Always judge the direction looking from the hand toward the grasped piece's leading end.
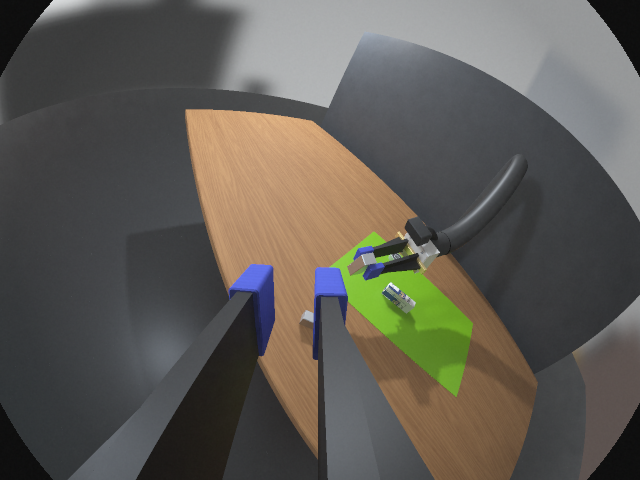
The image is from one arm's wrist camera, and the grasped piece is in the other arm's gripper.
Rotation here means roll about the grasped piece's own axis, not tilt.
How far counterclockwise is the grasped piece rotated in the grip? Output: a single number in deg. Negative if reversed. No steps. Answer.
16
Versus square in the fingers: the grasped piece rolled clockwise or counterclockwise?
counterclockwise
